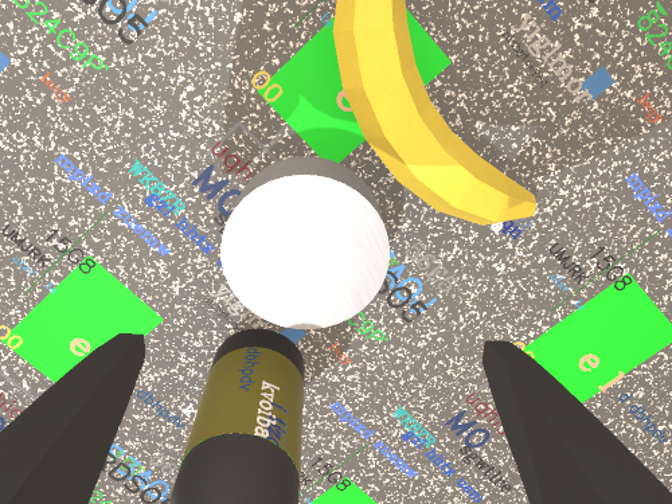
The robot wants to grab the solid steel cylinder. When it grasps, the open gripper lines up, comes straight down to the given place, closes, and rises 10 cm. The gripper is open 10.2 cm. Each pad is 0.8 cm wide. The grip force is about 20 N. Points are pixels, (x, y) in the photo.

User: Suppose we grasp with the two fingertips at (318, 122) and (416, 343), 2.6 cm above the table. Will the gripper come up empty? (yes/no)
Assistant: yes
